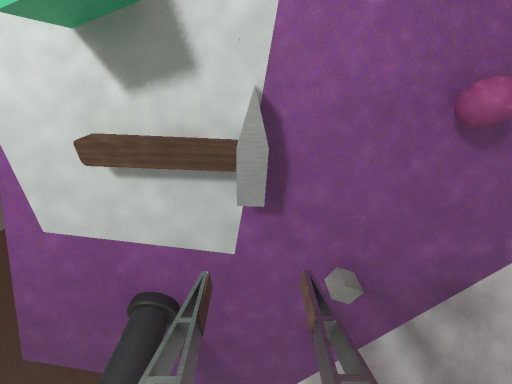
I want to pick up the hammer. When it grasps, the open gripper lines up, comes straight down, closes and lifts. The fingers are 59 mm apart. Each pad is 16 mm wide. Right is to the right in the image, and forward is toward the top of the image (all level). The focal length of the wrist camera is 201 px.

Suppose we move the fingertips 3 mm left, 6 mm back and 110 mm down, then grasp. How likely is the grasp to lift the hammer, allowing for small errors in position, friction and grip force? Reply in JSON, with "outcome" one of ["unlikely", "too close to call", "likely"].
{"outcome": "too close to call"}

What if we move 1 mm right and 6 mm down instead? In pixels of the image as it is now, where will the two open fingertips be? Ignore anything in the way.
(214, 271) and (301, 270)

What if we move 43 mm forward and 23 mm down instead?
(210, 204) and (302, 203)

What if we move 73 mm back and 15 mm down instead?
(223, 315) and (288, 314)

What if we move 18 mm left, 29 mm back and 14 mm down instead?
(195, 286) and (270, 285)

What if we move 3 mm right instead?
(215, 279) and (305, 278)

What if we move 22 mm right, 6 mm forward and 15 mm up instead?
(244, 294) and (346, 293)

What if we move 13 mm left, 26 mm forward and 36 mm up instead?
(160, 315) and (296, 314)

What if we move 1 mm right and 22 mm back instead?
(216, 298) and (299, 298)
